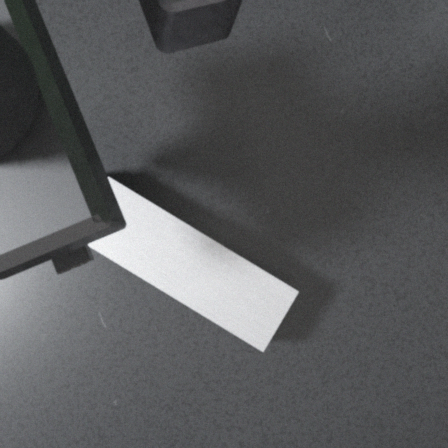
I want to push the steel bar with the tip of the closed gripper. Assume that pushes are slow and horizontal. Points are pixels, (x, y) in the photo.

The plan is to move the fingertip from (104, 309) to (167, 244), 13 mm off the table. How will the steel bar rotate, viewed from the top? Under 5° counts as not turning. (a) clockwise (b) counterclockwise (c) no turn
a
